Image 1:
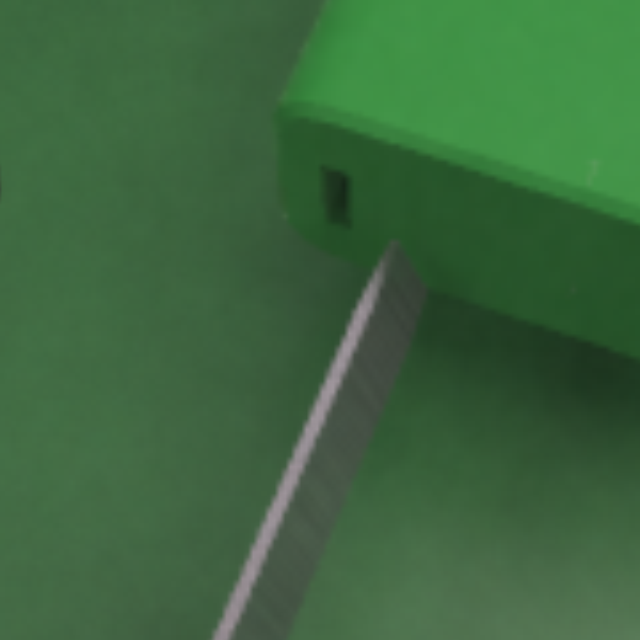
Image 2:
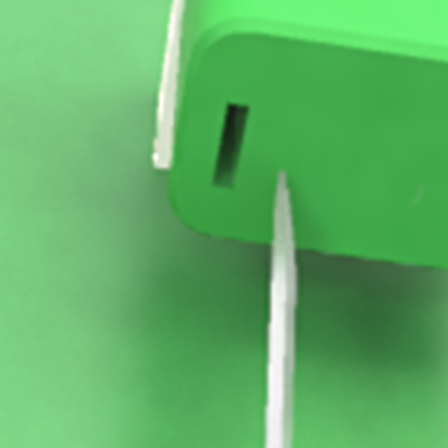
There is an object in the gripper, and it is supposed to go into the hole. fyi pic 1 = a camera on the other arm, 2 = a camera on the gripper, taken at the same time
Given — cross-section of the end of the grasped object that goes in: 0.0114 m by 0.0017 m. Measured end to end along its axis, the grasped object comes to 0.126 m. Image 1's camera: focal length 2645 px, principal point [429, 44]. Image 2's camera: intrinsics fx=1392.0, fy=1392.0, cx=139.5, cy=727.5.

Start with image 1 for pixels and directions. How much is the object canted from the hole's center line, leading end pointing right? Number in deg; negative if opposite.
0
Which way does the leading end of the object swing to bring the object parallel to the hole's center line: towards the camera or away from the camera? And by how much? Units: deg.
2° away
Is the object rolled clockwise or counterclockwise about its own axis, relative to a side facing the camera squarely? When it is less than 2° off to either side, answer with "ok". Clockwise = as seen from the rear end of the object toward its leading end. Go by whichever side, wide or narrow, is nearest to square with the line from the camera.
Counterclockwise
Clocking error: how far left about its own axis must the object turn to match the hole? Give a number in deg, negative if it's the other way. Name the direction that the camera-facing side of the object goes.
-18
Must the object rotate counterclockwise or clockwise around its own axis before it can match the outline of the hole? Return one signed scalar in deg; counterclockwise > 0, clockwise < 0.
-18
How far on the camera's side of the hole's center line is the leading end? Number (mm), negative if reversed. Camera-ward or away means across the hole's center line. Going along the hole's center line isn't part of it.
-4.5
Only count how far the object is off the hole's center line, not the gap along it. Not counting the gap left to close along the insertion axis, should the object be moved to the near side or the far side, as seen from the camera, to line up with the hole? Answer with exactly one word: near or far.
near
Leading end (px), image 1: [410, 265]
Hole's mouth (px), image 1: [336, 198]
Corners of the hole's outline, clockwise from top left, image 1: [320, 165], [347, 174], [351, 229], [325, 221]
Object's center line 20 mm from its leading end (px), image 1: [341, 426]
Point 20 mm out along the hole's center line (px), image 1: [265, 357]
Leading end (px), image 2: [286, 205]
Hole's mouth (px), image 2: [230, 147]
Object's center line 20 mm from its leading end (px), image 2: [283, 304]
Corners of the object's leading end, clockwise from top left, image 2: [279, 171], [285, 171], [293, 237], [287, 237]
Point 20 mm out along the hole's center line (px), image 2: [226, 242]
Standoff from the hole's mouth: 1.8 mm
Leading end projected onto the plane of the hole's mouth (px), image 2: [286, 197]
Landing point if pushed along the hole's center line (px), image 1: [415, 251]
